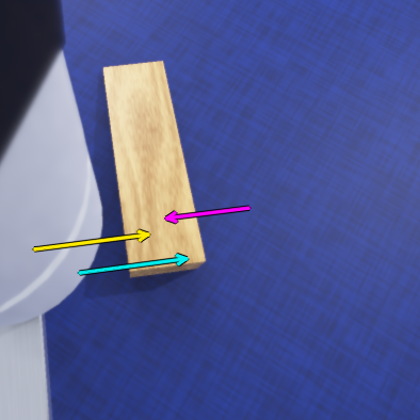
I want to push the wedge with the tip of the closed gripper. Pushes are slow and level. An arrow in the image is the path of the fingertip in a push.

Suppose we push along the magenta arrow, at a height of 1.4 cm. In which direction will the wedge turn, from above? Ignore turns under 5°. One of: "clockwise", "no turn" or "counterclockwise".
clockwise
